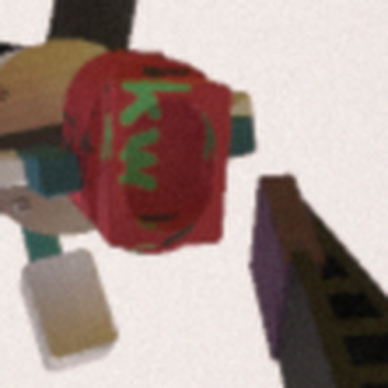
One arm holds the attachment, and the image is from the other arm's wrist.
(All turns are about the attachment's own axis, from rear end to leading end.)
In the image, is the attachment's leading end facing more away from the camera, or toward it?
toward
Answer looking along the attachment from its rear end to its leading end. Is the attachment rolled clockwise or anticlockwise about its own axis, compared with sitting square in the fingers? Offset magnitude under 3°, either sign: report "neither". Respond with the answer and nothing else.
anticlockwise
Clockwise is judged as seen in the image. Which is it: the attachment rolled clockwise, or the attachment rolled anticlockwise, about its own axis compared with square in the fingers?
clockwise
